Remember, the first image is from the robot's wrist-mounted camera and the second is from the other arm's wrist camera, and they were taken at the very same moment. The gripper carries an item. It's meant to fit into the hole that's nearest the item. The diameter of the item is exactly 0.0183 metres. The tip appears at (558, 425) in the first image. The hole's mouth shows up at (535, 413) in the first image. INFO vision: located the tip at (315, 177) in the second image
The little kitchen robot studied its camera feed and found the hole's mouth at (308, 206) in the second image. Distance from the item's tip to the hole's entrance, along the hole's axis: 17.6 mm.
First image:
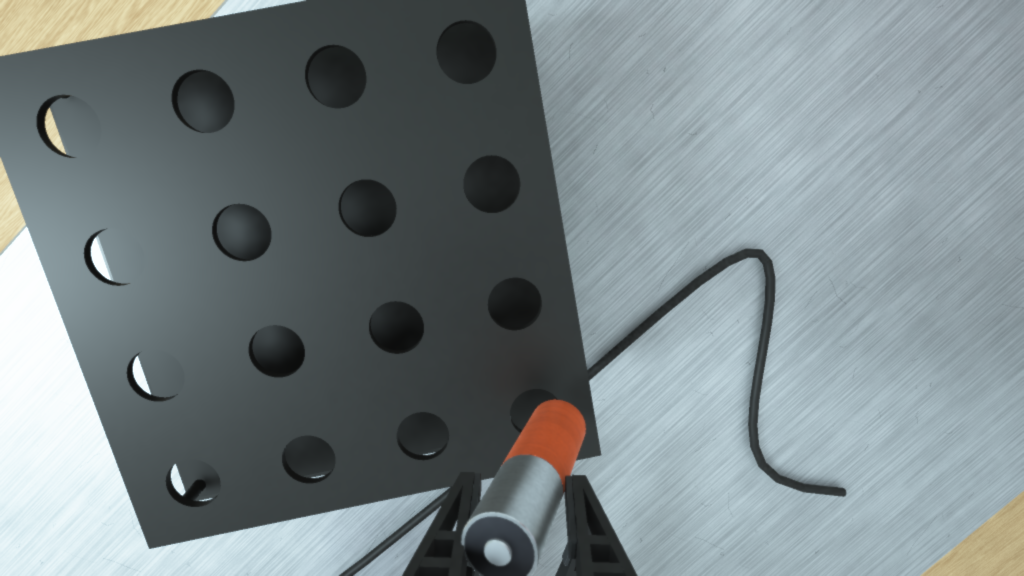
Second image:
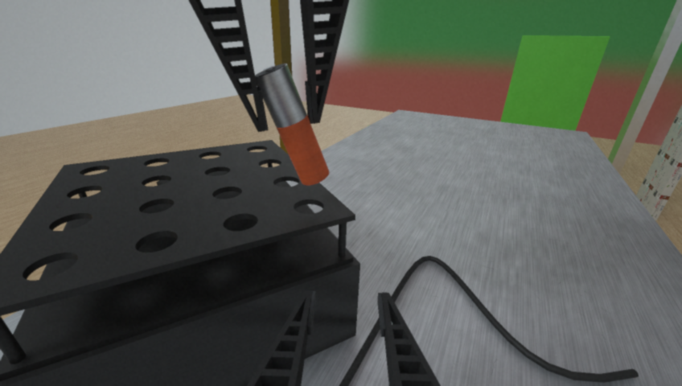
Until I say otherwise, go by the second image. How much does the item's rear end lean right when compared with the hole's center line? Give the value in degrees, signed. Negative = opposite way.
-20
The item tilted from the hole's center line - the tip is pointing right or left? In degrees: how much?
right, 20°
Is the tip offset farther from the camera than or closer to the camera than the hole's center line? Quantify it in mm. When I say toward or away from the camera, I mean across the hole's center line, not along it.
farther, 4.7 mm
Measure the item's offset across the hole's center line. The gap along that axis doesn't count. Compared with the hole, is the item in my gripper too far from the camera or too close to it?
It's too far from the camera.
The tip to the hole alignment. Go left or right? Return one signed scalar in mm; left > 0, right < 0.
+4.6
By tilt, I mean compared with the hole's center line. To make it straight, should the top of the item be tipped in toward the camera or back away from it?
It should be tipped 5 degrees back away from the camera.
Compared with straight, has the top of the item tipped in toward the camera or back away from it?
It has tipped 5 degrees in toward the camera.
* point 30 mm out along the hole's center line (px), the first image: (546, 454)
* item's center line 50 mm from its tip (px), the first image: (517, 511)
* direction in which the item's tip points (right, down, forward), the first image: [0.28, -0.21, 0.94]
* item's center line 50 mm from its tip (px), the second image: (282, 98)
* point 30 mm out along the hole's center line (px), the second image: (307, 160)
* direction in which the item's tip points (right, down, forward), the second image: [0.31, 0.80, 0.52]
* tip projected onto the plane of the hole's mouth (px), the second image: (315, 202)
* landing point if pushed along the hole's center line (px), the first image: (551, 403)
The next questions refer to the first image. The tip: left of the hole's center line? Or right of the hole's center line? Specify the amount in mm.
right, 6.3 mm
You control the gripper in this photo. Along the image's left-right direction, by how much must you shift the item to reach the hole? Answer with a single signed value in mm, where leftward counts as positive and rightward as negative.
+6.3 mm
